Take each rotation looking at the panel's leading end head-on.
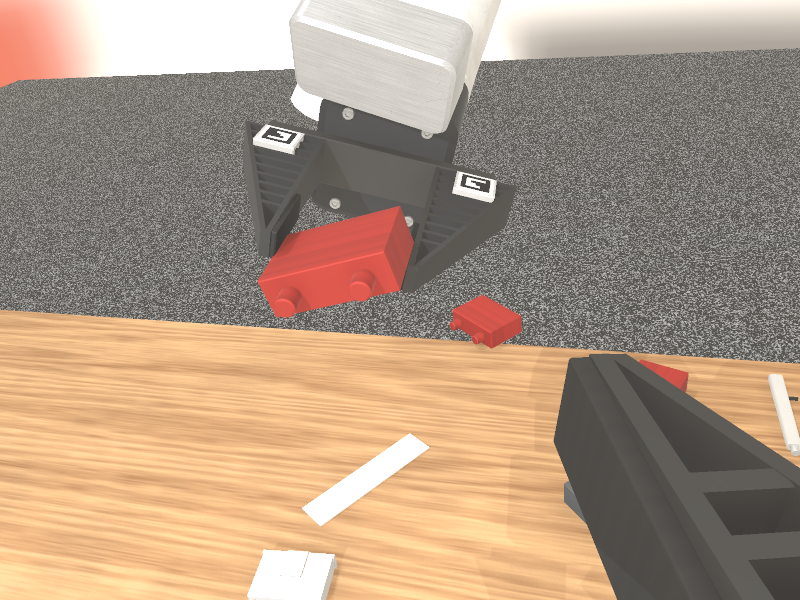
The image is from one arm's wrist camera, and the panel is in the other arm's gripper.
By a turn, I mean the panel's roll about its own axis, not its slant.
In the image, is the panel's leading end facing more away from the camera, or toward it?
toward

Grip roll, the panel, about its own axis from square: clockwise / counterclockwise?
counterclockwise
